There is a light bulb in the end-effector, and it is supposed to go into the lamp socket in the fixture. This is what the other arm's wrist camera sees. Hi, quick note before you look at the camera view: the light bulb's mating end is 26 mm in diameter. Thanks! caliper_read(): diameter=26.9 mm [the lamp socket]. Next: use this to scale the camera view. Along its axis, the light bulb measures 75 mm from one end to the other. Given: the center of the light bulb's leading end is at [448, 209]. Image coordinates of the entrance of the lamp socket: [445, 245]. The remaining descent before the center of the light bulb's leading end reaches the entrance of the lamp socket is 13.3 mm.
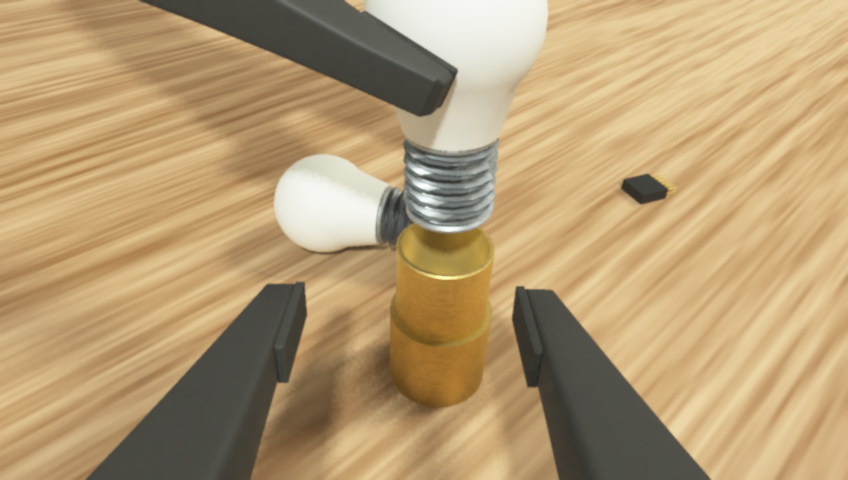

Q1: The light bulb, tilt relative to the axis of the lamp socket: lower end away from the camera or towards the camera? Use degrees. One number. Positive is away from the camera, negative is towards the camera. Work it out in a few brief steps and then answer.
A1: Lower end at [448, 209]
50 mm back along its center line: [454, 34]
If it were straight, that would be at [461, 36]
The difference has a component of 1.3 px away from the camera
At about 1.45 px/mm, that's 1.3 / 1.45 = 0.9 mm
Its top leans asin(0.9 / 50) = 1° that way, so its lower end points towards the camera
Final answer: -1
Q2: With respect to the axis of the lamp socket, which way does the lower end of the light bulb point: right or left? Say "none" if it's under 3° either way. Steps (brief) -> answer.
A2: Lower end at [448, 209]
50 mm back along its center line: [454, 34]
If it were straight, that would be at [461, 36]
The difference has a component of 7.6 px left
At about 4.23 px/mm, that's 7.6 / 4.23 = 1.8 mm
Its top leans asin(1.8 / 50) = 2° that way, so its lower end points right
Final answer: none
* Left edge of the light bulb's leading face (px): [408, 207]
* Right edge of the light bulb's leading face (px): [489, 211]
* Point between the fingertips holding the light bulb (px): [485, 56]
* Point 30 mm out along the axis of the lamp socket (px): [452, 158]
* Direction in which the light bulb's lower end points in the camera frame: [0.00, 0.80, 0.60]
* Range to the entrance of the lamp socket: 17.7 cm
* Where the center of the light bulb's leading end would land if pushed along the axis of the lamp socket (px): [446, 245]
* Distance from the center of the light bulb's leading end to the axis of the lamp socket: 0.2 mm
